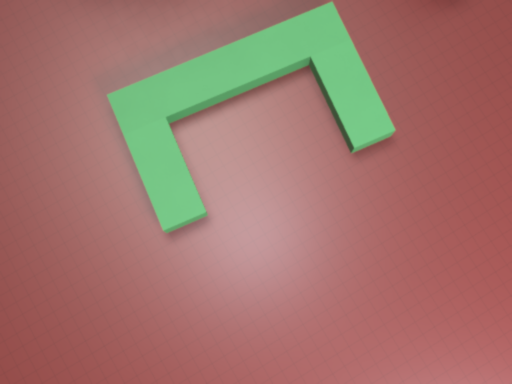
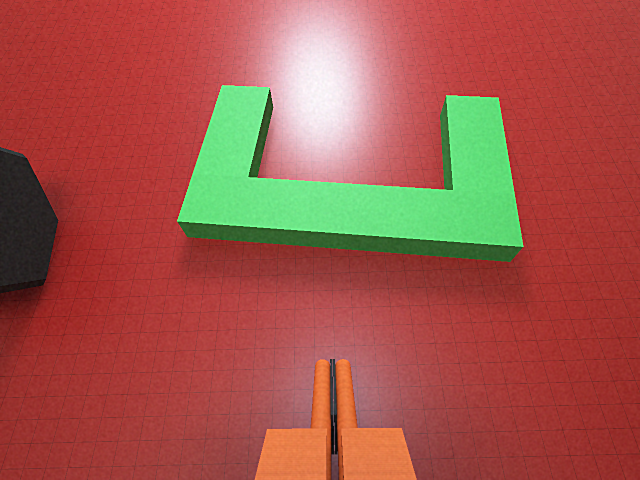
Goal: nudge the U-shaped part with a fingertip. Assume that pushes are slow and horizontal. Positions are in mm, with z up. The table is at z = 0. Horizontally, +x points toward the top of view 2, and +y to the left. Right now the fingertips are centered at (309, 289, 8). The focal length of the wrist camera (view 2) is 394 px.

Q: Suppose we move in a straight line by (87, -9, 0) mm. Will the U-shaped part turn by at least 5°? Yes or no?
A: No

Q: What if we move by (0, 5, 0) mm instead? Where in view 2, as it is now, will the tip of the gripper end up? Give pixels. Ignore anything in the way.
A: (319, 375)
